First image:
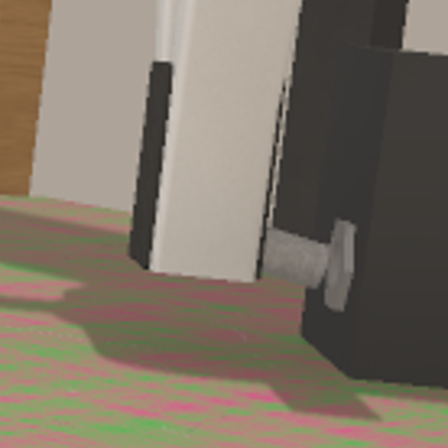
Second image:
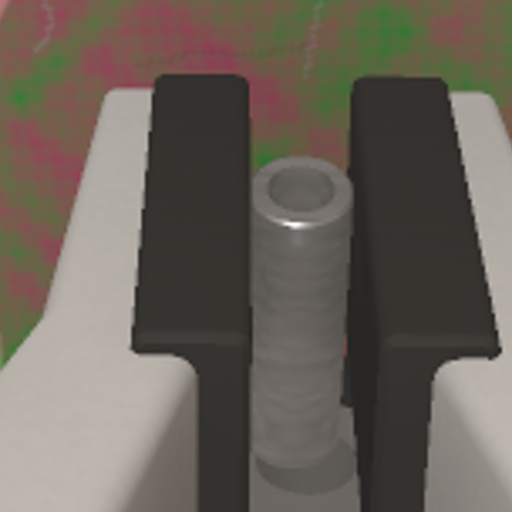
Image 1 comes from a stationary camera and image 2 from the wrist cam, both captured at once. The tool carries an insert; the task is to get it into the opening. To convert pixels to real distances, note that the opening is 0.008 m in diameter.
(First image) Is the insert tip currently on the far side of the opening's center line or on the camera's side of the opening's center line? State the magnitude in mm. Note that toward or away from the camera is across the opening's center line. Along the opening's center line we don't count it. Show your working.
The first image: tip at (321, 267), opening at (334, 264)
The second image: tip at (291, 431), opening at (306, 460)
Let g be the gap along the axis, d the offset away from the first image's camera, and s the offset downward in the first image
s ≈ 0.7 mm
In the first image it looks 2.1 mm out along the axis: 0.98 g + 0.19 d = 2.1
In the second image it looks -1.2 mm across the axis (right is positive): 0.99 d - 0.13 s = -1.2
Solving: g = 2.4 mm, d = -1.1 mm
=> 1.1 mm to the camera's side
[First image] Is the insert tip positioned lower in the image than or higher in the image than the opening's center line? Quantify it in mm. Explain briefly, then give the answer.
Tip at (321, 267), opening at (334, 264)
Gap along the axis ≈ 2.3 mm
Pushed straight in, it lands at (335, 268)
Its miss has a component of 4.3 px down in the image
Scale that way ≈ 6.22 px/mm
Offset = 4.3 / 6.22 = 0.7 mm
=> 0.7 mm lower
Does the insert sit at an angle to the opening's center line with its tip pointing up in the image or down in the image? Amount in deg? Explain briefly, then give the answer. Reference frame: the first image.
Tip at (321, 267)
10 mm back along its center line: (262, 249)
If it were straight, that would be at (260, 260)
The difference has a component of 11.7 px up in the image
At about 6.23 px/mm, that's 11.7 / 6.23 = 1.9 mm
Its tail end leans asin(1.9 / 10) = 11° that way, so its tip points down in the image
=> 11° down
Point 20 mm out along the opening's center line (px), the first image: (212, 251)
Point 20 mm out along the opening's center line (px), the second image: (314, 245)
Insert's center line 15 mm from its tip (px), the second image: (297, 295)
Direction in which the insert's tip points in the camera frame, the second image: [0.00, 0.78, 0.63]
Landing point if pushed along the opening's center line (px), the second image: (291, 455)
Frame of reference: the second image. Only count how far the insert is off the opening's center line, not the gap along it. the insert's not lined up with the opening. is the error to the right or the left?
to the left
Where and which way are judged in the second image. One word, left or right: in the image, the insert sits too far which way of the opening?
left
